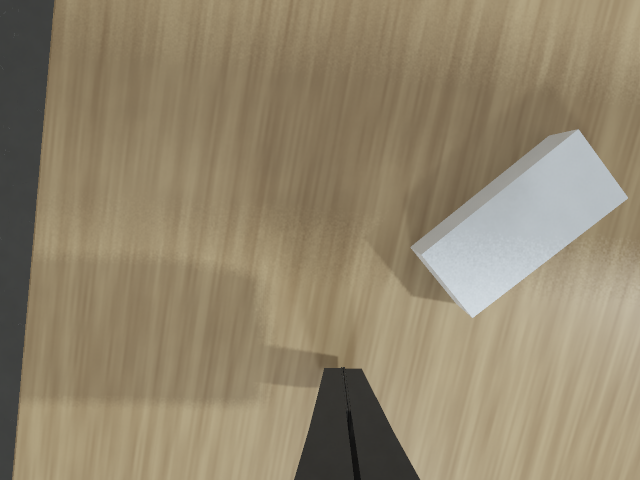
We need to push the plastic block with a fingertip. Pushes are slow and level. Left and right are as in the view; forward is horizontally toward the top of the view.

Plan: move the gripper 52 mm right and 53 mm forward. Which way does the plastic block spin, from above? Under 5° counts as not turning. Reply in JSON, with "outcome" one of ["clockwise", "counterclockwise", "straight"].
{"outcome": "straight"}
